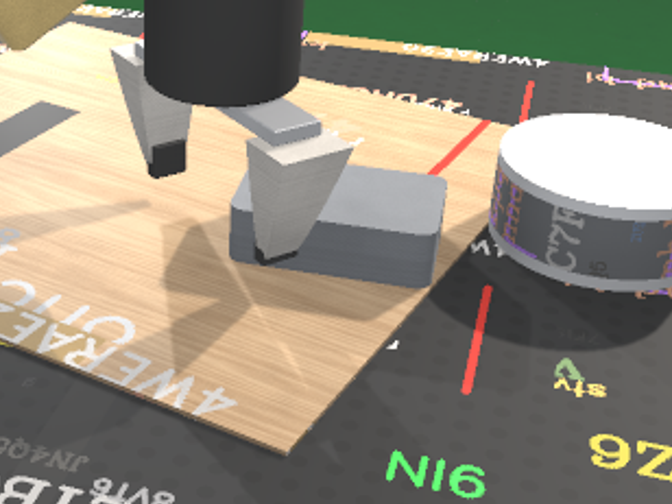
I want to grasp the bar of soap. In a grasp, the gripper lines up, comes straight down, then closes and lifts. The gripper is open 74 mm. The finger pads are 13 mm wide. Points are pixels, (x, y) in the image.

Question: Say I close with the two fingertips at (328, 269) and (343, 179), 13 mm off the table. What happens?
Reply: It's held firmly, and lifts cleanly.
